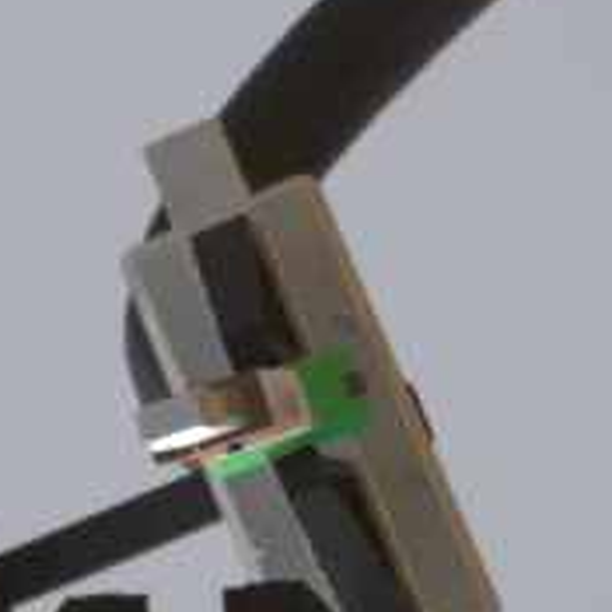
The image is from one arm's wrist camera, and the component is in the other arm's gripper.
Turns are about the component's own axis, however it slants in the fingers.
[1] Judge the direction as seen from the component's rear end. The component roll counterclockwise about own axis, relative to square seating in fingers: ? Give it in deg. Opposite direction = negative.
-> 4

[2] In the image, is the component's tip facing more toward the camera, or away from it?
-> Toward

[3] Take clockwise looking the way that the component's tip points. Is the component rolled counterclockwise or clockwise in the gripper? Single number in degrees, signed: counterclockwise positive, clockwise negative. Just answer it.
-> 4
